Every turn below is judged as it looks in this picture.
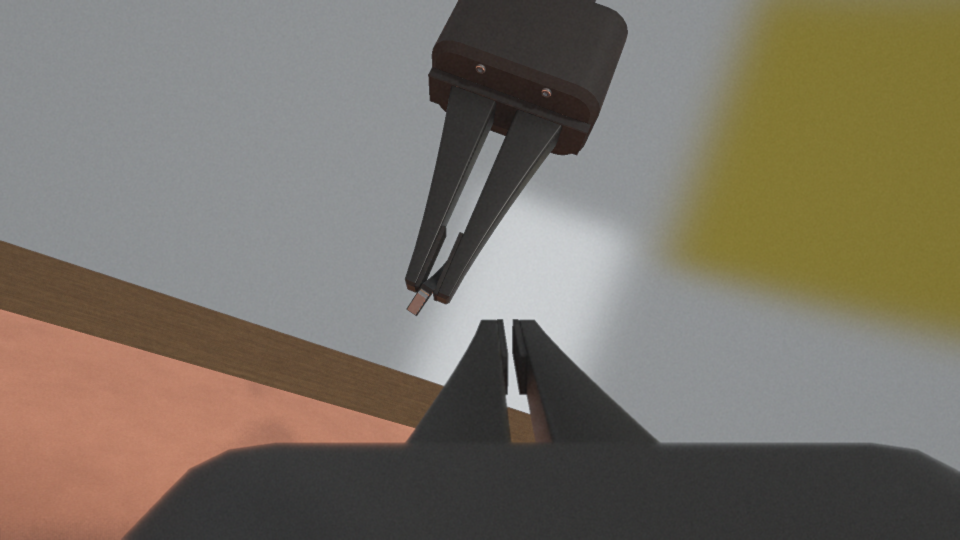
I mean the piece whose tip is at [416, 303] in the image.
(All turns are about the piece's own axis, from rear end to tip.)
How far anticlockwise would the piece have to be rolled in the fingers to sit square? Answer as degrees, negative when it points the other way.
14

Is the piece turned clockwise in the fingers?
yes
